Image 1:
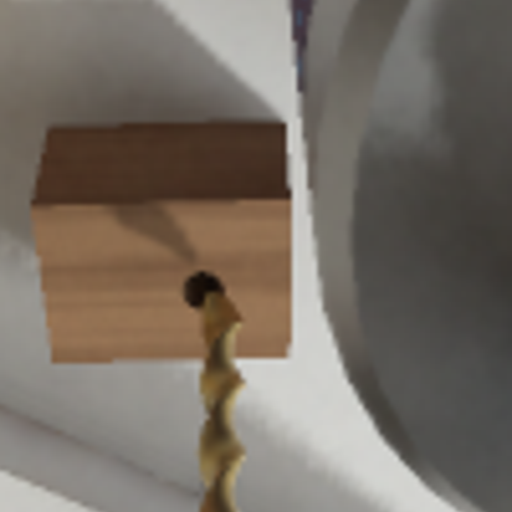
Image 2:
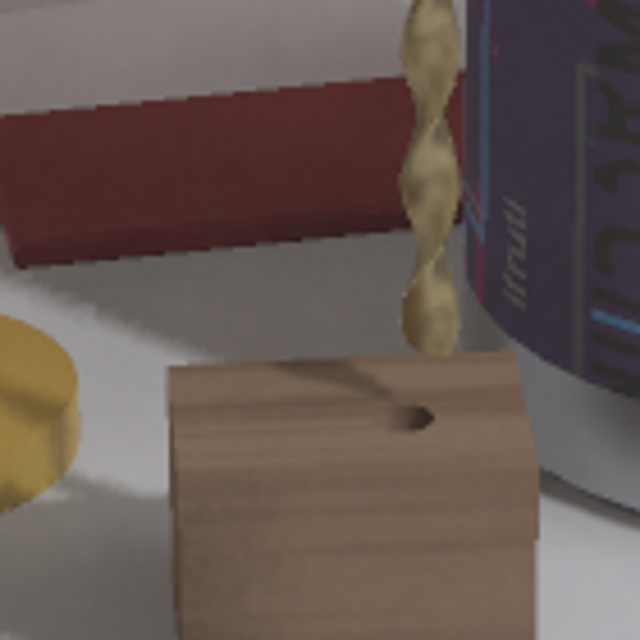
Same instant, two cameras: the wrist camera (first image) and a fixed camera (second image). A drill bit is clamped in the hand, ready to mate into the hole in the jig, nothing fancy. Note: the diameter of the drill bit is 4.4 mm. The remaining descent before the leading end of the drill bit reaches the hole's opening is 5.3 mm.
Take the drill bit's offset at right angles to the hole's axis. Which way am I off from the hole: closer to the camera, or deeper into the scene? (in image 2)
Deeper into the scene.

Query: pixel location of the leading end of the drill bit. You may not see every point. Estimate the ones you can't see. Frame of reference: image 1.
[222, 306]

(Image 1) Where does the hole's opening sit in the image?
[203, 291]

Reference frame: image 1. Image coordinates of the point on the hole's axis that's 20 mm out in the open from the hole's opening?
[201, 399]

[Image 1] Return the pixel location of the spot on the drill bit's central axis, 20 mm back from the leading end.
[222, 420]

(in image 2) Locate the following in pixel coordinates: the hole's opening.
[402, 418]

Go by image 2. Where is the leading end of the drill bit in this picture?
[429, 347]

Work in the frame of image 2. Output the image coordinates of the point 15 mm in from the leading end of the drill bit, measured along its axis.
[429, 167]

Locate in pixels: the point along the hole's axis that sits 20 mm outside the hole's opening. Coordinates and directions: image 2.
[402, 179]

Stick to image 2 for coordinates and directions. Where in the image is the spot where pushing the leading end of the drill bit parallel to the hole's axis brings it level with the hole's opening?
[429, 409]

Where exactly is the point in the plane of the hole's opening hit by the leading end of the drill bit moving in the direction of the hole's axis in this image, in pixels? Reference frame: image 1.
[222, 280]
